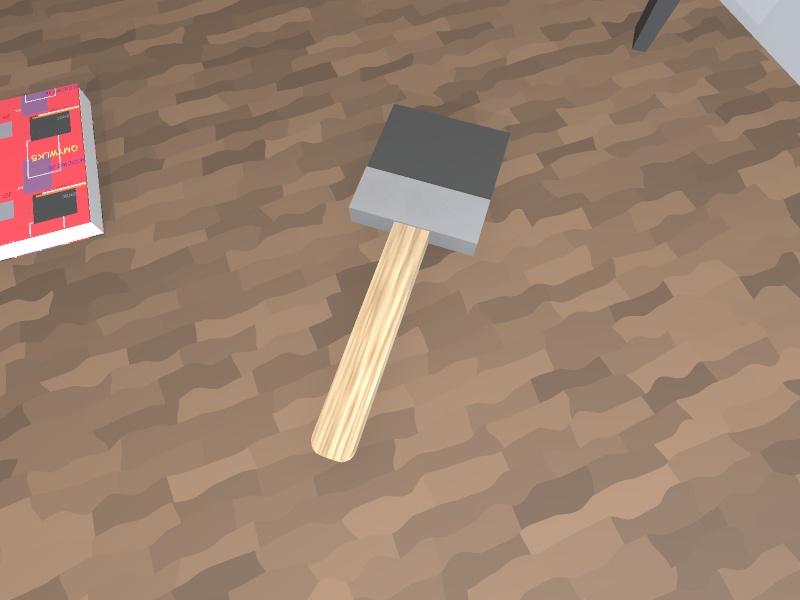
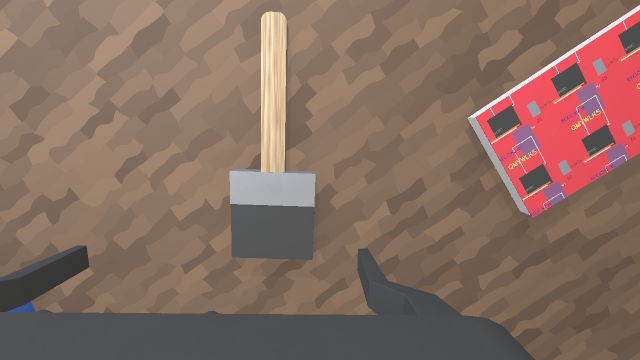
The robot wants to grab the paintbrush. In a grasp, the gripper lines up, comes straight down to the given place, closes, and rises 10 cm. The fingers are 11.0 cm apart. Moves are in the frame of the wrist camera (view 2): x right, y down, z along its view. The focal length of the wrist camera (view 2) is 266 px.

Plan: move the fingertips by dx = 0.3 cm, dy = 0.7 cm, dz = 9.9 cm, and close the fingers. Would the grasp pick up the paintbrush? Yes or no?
No

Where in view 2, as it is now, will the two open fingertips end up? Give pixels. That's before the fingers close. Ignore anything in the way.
(203, 229) and (344, 231)
